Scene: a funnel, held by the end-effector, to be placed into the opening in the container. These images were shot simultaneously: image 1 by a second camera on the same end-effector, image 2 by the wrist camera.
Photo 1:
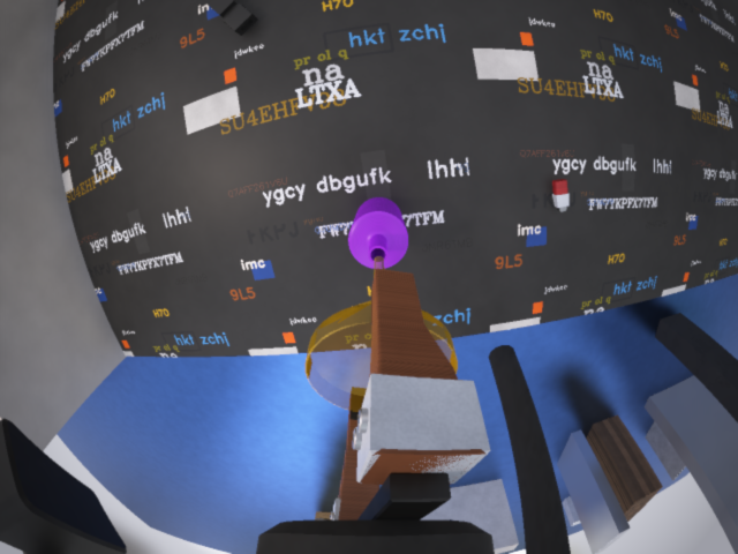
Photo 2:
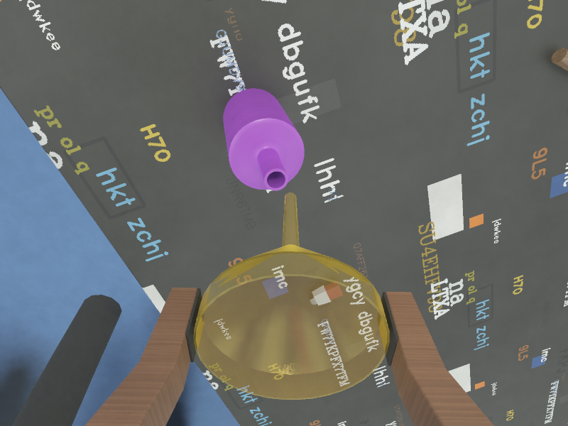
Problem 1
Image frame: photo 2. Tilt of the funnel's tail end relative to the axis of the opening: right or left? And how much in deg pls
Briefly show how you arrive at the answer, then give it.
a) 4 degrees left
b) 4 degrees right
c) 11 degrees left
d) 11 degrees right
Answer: Tip at x=290, y=197
50 mm back along its center line: x=290, y=259
If it were straight, that would be at x=313, y=253
The difference has a component of 23.3 px left
At about 2.36 px/mm, that's 23.3 / 2.36 = 9.9 mm
Its tail end leans asin(9.9 / 50) = 11° that way, so its tip points right
Answer: c
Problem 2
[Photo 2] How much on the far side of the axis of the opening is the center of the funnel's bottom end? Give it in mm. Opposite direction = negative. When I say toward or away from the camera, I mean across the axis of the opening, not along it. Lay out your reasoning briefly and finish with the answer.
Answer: Photo 2: tip at x=290, y=197, opening at x=276, y=179
Photo 1: tip at x=379, y=260, opening at x=378, y=255
Let g be the gap along the axis, d the offset away from photo 2's camera, and s the offset to the right in photo 2
s ≈ 3.8 mm
In photo 2 it looks 11.4 mm out along the axis: 0.46 g + 0.89 d - 0.02 s = 11.4
In photo 1 it looks 0.8 mm across the axis (right is positive): 0.98 d - 0.19 s = 0.8
Solving: g = 21.9 mm, d = 1.6 mm
Answer: 1.6
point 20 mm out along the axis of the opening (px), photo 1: x=377, y=264
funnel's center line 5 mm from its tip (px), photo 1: x=379, y=264
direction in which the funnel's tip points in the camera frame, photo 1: [0.01, -0.56, 0.83]
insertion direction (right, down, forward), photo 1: [0.03, -0.39, 0.92]
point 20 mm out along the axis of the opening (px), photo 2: x=282, y=196
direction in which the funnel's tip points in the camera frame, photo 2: [0.01, -0.56, 0.83]
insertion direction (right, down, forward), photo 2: [-0.18, -0.51, 0.84]
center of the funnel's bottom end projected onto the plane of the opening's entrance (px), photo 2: x=283, y=179
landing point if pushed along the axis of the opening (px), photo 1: x=379, y=249
